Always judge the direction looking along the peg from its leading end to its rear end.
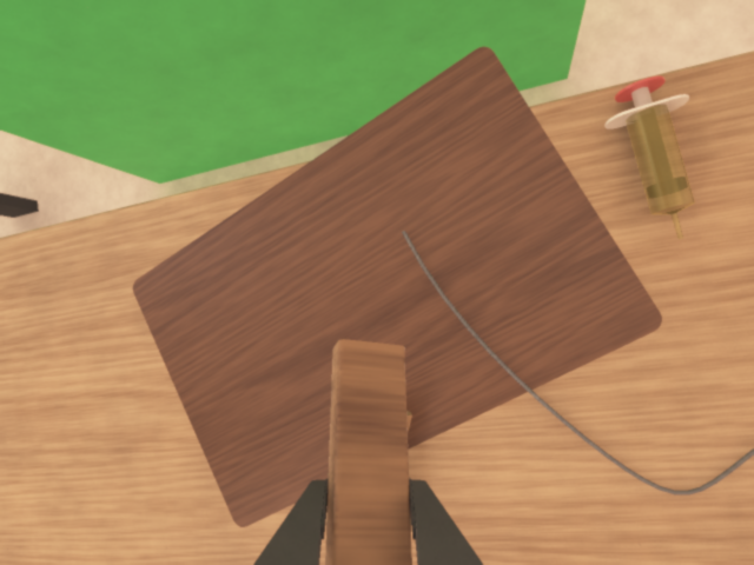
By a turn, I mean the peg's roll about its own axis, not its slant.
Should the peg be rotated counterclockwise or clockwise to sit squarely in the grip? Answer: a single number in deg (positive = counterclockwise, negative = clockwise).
-16.3

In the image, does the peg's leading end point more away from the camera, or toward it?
away
